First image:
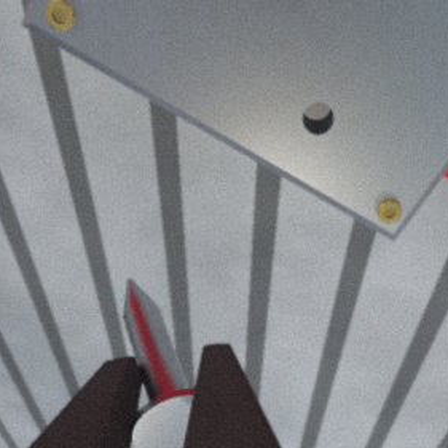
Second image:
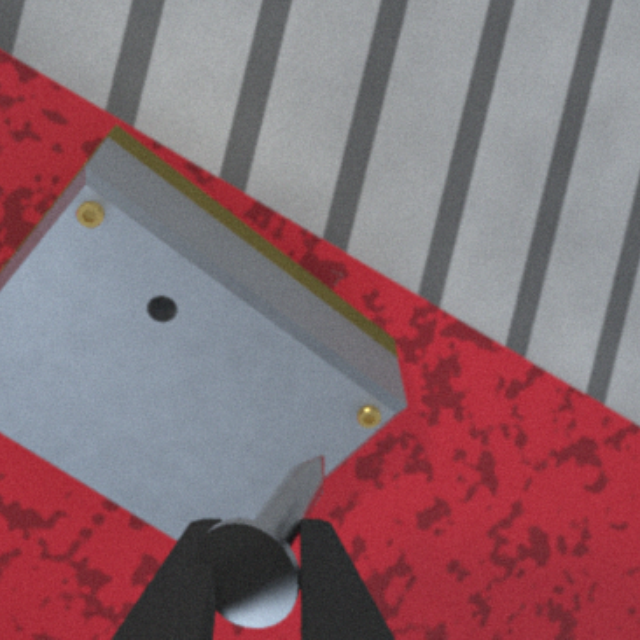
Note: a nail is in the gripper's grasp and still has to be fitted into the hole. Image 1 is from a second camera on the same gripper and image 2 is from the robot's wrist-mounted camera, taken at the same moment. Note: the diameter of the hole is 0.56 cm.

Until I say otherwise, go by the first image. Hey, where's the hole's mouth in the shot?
(318, 118)

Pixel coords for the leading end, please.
(129, 280)

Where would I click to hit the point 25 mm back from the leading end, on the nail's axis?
(177, 419)

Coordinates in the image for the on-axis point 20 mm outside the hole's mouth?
(323, 159)

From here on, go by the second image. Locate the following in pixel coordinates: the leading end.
(321, 457)

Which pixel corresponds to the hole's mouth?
(162, 309)

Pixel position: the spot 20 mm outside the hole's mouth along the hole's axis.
(141, 373)

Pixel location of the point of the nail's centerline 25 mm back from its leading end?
(250, 567)

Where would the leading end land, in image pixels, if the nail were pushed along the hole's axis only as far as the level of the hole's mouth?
(313, 293)

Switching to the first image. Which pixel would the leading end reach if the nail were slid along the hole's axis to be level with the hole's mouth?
(171, 164)

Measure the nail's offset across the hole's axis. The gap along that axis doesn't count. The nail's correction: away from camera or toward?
Toward the camera.

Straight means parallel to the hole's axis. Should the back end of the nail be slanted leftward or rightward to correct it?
It should be slanted leftward.

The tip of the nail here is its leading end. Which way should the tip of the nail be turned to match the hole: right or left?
Right

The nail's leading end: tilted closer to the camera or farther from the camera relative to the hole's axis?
closer

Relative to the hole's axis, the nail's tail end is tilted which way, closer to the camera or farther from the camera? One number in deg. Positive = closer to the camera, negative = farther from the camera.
-8

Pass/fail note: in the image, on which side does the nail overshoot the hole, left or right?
Left

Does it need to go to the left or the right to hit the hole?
right
